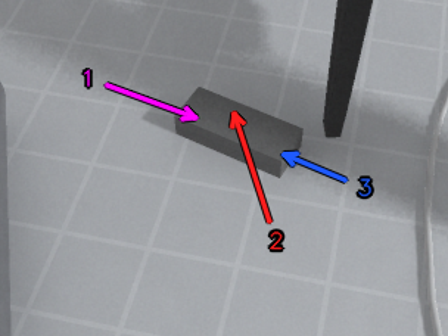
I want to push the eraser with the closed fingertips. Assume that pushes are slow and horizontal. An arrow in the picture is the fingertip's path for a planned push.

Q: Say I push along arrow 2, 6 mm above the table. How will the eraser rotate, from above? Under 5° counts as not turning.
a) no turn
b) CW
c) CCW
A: c
